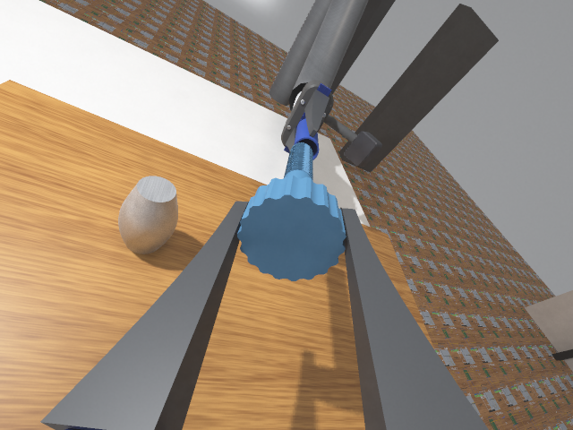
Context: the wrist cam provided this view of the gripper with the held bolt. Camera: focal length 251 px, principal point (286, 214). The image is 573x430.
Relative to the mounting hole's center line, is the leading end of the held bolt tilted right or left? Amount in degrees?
0 degrees
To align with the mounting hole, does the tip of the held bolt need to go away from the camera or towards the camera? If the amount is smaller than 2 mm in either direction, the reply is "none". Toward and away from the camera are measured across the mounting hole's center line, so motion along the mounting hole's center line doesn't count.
none
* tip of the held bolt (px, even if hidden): (301, 153)
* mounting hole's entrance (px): (306, 150)
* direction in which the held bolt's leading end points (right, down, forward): [0.09, -0.53, 0.84]
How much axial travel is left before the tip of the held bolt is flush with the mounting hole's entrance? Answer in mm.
Unclear from this far: roughly 0 to 22 mm. A closer look would settle it.
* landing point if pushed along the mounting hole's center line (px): (301, 149)
